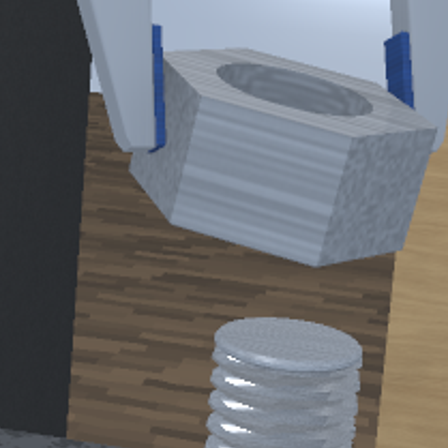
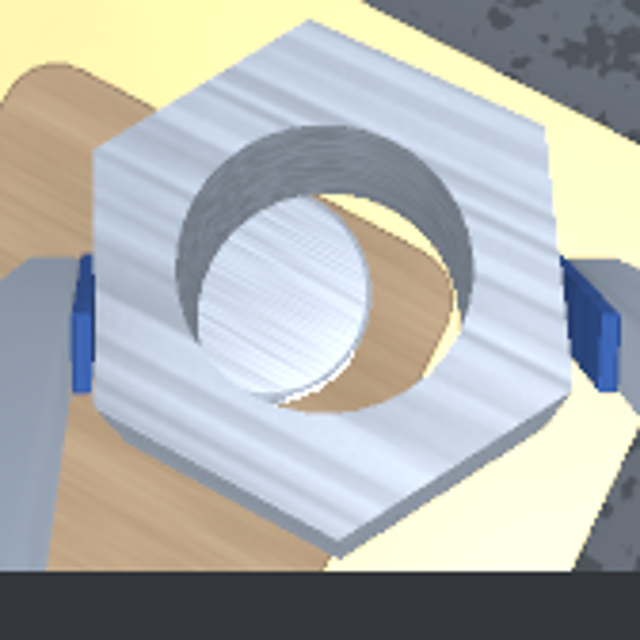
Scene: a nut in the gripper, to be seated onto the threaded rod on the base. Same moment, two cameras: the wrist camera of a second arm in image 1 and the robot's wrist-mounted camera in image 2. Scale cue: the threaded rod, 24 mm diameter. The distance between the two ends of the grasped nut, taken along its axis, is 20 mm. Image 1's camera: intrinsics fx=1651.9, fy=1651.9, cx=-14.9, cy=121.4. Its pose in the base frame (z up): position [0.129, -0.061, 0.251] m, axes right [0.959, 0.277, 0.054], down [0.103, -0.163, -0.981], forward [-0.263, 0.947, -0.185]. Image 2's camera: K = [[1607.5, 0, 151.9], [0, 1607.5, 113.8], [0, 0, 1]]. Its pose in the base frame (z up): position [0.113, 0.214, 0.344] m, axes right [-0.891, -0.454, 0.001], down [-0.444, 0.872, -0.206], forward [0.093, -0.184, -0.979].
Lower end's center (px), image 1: (262, 210)
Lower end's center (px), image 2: (326, 318)
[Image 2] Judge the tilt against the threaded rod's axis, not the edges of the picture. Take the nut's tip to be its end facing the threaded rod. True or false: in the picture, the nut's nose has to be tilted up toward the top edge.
True
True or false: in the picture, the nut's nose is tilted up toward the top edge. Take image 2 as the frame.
False
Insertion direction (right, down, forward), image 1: [-0.05, 0.98, 0.19]
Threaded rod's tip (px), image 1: (288, 338)
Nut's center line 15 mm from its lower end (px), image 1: (285, 121)
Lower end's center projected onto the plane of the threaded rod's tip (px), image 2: (307, 333)
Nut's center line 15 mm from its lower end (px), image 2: (324, 280)
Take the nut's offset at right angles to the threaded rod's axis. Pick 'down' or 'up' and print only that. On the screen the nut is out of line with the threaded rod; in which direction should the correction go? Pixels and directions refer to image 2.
up
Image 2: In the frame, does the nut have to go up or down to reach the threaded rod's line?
It has to go up in the frame.
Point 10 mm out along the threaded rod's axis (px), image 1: (294, 277)
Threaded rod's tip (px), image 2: (265, 290)
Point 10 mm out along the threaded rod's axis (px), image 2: (271, 280)
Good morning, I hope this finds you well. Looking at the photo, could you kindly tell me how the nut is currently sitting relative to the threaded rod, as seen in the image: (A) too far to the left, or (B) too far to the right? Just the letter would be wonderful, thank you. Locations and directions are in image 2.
B
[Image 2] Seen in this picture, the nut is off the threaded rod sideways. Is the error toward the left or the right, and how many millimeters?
Toward the right, 4.4 mm
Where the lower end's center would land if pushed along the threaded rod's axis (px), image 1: (251, 329)
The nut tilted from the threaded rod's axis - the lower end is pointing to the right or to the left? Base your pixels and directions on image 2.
Right
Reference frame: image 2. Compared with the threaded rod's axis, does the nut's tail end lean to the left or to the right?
Left
